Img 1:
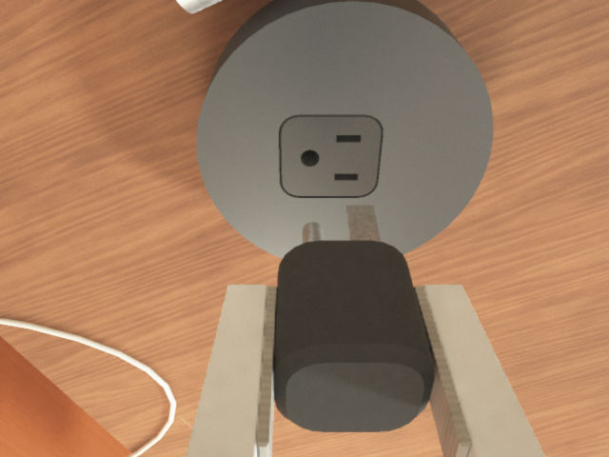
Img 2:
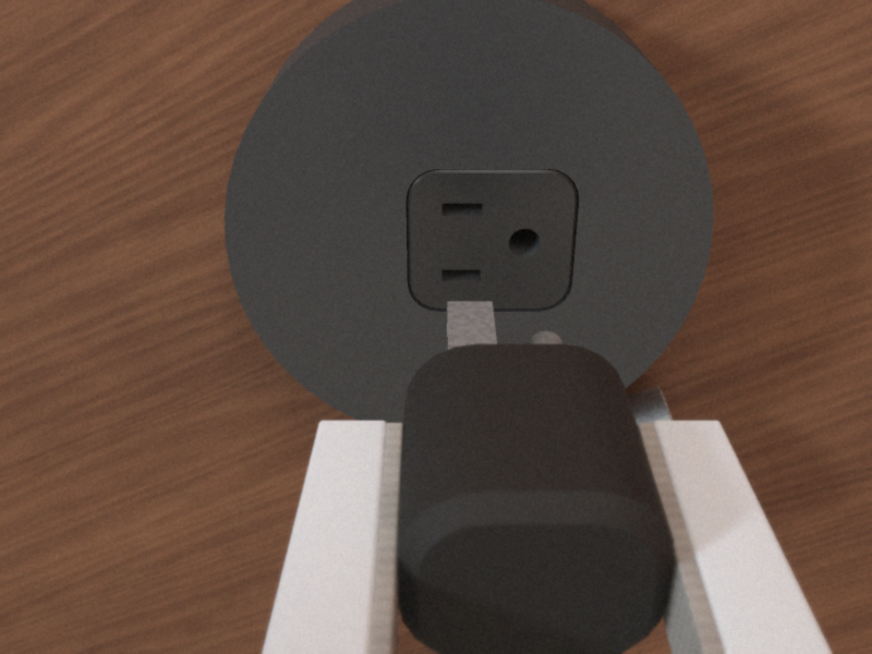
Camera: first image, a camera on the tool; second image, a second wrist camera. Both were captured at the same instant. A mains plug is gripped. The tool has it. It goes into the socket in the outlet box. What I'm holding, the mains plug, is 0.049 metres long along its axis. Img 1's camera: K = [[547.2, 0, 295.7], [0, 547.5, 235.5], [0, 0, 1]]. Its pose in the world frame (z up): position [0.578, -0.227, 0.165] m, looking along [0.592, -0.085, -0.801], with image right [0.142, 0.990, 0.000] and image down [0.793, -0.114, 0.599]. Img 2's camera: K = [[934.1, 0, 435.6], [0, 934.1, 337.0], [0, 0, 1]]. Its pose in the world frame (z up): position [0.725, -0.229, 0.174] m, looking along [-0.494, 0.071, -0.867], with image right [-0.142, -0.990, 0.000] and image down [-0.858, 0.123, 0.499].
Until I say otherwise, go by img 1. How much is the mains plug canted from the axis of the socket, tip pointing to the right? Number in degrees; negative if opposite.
0
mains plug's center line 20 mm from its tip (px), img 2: (514, 424)
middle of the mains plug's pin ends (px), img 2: (504, 343)
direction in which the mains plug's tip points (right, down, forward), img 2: [0.00, -0.50, 0.87]
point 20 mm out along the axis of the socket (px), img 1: (333, 195)
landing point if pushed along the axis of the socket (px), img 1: (329, 158)

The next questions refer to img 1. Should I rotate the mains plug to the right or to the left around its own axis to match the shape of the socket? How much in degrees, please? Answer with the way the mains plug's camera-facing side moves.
0°
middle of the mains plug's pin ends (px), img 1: (336, 228)
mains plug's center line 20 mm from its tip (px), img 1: (342, 284)
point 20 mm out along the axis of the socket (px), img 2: (497, 295)
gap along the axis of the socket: 35.2 mm
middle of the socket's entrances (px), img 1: (329, 158)
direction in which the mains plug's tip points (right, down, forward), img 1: [0.00, -0.60, 0.80]
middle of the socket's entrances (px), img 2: (491, 243)
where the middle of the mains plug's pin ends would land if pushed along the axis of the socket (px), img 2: (491, 243)
